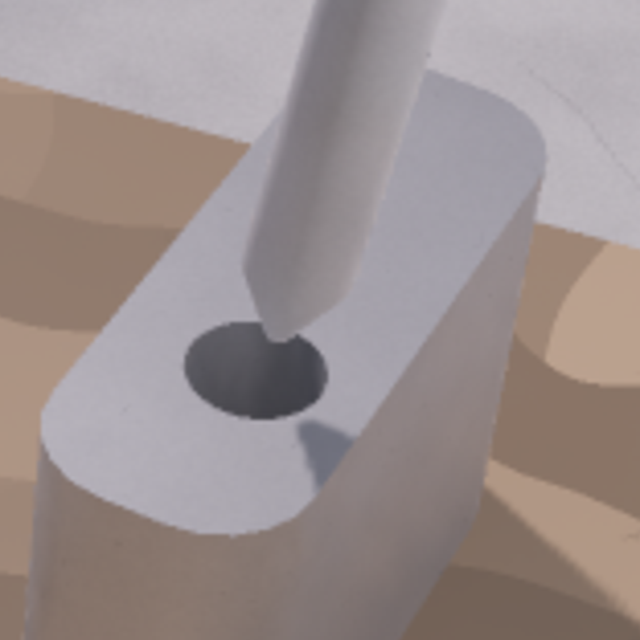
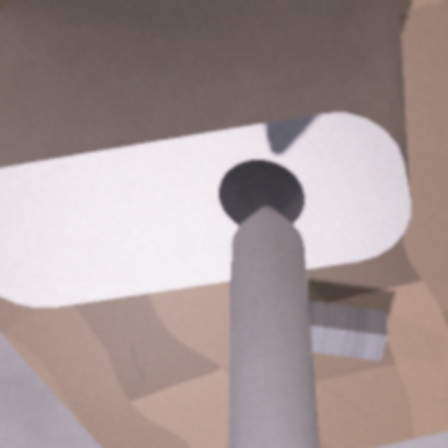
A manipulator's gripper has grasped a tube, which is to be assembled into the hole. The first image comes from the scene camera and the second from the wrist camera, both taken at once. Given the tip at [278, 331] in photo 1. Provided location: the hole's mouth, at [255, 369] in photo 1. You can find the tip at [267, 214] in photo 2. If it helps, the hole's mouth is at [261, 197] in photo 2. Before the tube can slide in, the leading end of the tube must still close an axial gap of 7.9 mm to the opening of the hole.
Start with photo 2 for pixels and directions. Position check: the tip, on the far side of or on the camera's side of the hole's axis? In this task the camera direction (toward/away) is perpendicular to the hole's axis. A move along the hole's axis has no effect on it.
camera's side
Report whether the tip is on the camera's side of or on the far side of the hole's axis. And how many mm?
2.9 mm to the camera's side
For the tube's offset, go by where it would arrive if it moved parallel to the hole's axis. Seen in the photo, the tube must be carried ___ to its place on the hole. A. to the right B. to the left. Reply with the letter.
B
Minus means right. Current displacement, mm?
-1.0 mm
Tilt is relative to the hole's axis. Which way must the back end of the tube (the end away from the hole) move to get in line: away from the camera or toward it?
Away from the camera
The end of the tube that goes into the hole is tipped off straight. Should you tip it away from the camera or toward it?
toward
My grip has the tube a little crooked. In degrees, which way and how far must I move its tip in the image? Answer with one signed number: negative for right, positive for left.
-2°
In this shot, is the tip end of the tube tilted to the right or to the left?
It's tilted to the left.
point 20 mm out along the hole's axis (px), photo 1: [276, 219]
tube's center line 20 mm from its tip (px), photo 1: [318, 200]
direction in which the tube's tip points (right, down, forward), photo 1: [-0.20, 0.62, 0.76]
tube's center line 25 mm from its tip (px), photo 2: [269, 303]
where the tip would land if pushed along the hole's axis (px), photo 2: [268, 183]
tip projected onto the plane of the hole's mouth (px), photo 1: [270, 389]
